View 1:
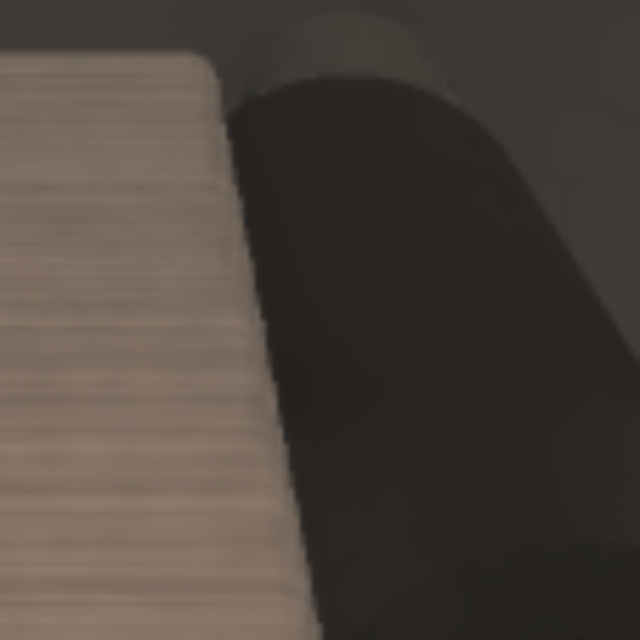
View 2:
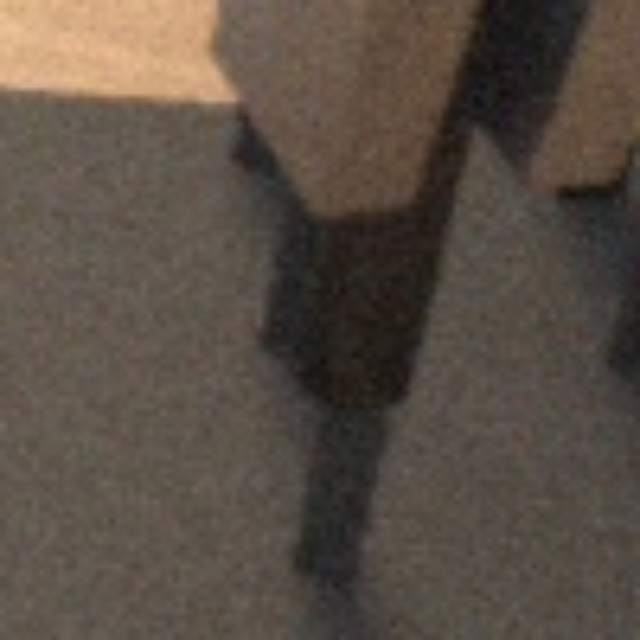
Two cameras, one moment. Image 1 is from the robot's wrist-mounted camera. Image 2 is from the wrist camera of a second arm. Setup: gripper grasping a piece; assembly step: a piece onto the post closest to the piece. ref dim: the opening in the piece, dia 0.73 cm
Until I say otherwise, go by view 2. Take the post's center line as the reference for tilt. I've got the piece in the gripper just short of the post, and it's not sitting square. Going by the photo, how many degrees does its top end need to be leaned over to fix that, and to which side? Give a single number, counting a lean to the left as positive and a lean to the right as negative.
2°
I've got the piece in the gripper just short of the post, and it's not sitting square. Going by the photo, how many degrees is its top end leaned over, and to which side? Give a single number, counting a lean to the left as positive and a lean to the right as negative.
-2°
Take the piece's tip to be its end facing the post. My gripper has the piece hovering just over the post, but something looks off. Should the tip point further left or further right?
Further right.
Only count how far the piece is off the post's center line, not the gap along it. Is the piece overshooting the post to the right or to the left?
left
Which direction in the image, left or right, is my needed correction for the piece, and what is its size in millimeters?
Right, 1 mm
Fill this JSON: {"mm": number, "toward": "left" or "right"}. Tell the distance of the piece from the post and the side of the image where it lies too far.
{"mm": 1, "toward": "left"}
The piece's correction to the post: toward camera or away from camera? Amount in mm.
Away from camera, 1 mm.
